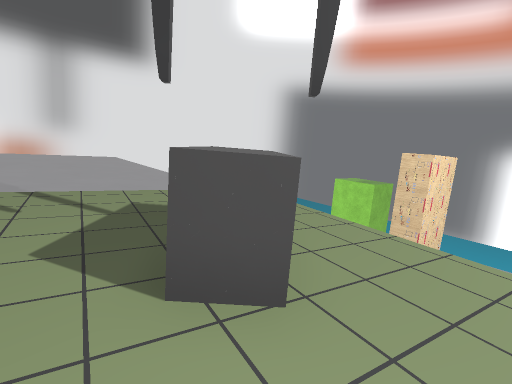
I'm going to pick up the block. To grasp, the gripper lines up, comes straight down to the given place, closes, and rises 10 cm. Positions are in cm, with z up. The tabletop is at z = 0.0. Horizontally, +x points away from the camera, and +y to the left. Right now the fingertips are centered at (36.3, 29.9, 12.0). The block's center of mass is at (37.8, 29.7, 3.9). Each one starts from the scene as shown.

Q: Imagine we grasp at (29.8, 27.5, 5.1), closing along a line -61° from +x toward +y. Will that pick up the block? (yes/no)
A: no

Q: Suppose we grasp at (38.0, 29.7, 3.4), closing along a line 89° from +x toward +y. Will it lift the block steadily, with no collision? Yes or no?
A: Yes

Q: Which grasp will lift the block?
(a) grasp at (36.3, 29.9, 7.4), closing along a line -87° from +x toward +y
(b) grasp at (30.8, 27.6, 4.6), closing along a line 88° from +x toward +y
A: (a)

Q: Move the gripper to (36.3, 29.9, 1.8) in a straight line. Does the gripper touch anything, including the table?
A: No.

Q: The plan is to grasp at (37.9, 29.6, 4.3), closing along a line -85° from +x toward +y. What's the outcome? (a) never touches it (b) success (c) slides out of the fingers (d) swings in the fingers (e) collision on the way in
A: b

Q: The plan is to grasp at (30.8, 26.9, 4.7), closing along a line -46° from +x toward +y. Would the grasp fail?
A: Yes.
